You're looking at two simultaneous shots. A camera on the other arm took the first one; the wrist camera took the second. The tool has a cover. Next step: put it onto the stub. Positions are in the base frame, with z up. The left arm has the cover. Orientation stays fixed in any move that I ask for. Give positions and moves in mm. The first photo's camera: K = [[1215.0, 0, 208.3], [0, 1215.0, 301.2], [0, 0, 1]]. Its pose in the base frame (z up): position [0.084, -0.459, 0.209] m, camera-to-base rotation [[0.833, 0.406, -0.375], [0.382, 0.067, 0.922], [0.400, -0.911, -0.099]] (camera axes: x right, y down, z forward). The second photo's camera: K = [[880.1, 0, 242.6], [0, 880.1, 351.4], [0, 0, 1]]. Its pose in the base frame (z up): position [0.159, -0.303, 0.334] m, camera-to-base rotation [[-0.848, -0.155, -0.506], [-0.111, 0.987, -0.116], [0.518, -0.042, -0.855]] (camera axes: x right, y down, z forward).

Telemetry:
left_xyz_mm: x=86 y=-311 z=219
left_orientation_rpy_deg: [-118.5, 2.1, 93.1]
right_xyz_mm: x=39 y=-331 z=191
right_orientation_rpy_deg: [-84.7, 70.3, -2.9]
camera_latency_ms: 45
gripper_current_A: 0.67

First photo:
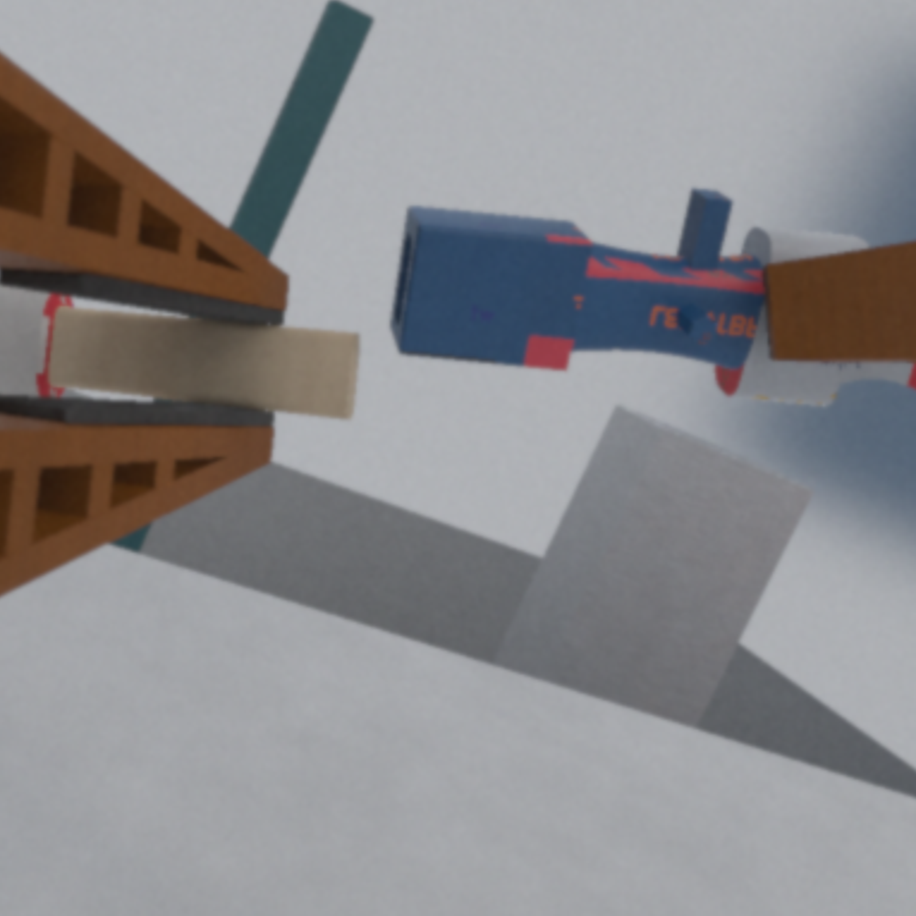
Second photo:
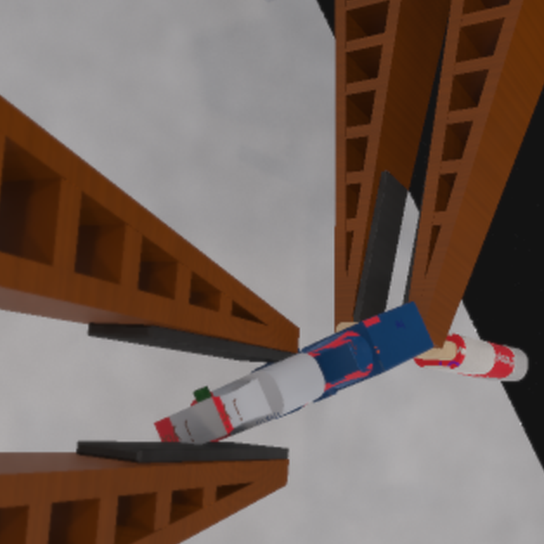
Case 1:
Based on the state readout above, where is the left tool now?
x=86 y=-311 z=219
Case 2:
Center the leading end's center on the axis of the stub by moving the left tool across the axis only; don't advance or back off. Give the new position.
x=90 y=-312 z=209
